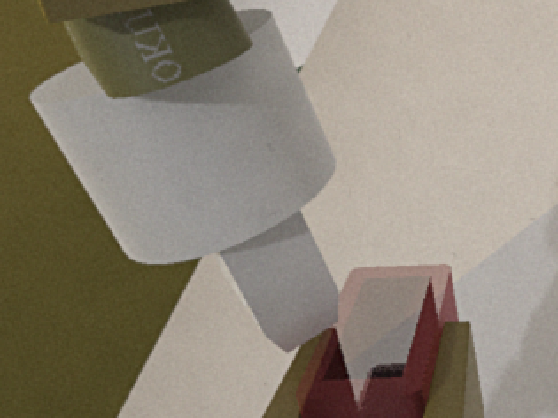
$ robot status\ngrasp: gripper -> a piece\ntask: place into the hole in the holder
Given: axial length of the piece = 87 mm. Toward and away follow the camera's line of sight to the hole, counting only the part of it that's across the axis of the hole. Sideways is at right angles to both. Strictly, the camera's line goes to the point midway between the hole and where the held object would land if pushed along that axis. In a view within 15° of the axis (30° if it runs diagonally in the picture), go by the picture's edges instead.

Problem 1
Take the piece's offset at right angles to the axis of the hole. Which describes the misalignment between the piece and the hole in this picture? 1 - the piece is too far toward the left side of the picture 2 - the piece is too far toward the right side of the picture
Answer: 1
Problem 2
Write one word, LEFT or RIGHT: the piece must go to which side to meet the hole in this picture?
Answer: RIGHT
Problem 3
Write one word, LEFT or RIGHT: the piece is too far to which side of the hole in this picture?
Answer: LEFT
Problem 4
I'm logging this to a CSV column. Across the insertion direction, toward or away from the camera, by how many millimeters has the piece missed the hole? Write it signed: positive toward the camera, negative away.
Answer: -6.2
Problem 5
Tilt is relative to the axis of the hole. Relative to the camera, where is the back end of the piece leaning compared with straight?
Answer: Away from the camera
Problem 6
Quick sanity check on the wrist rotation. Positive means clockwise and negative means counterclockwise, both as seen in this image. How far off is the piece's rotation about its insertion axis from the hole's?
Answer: -39°
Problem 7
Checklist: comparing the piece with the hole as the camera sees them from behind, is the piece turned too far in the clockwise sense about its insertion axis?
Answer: No
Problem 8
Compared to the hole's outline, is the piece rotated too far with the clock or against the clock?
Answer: against
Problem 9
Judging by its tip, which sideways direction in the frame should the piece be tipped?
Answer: Left
